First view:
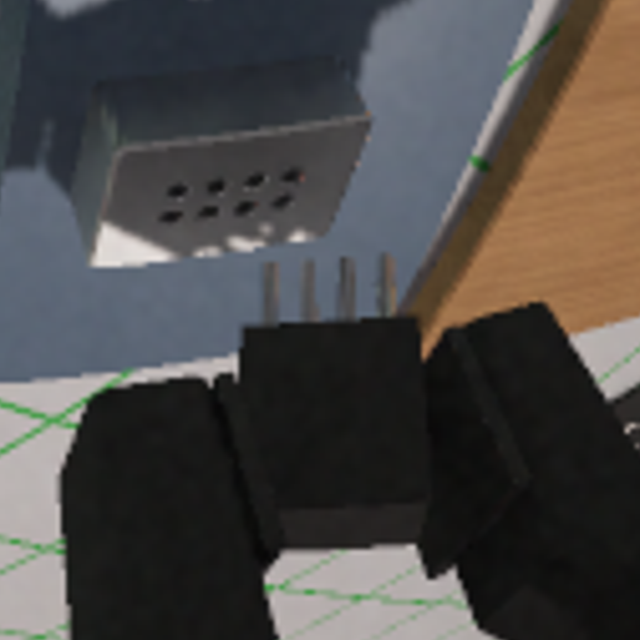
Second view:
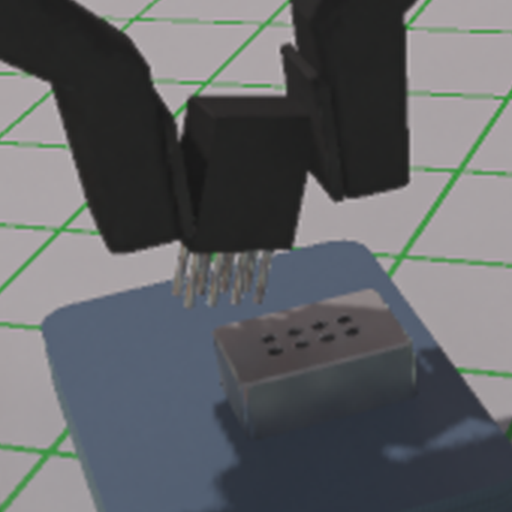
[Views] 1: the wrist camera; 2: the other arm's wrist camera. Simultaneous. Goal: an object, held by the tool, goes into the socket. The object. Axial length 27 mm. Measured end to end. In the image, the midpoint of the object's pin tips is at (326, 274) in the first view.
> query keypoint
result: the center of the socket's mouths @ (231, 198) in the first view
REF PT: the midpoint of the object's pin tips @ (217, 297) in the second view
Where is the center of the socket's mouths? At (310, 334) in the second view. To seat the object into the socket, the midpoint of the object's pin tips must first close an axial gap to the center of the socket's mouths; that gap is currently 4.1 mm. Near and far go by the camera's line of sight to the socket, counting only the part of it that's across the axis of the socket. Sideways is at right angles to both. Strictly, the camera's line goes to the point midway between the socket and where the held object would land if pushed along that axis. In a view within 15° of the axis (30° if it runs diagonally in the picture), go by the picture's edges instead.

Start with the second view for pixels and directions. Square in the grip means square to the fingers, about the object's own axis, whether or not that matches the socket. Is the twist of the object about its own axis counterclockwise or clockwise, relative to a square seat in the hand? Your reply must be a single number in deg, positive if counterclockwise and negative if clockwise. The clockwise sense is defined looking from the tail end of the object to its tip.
13
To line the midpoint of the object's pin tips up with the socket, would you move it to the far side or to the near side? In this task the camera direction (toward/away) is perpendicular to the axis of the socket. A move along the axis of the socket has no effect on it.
near side
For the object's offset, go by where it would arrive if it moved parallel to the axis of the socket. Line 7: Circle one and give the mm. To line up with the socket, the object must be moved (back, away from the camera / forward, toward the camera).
Forward, toward the camera, 6.3 mm
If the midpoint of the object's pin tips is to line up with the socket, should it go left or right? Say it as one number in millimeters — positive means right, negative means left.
11.4
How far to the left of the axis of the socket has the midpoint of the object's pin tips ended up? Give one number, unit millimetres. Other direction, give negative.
11.4
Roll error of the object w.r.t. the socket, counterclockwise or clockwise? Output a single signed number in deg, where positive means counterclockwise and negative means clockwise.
13
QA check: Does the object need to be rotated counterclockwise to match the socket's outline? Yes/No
No
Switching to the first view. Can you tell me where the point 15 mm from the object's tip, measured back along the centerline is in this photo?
(327, 405)
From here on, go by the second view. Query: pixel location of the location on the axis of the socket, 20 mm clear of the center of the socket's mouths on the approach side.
(291, 199)
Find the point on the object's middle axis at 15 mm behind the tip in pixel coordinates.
(237, 194)
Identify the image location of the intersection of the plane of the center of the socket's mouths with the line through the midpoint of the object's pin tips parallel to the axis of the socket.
(222, 323)
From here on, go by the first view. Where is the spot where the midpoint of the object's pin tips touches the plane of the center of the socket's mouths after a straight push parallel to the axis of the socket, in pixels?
(312, 242)
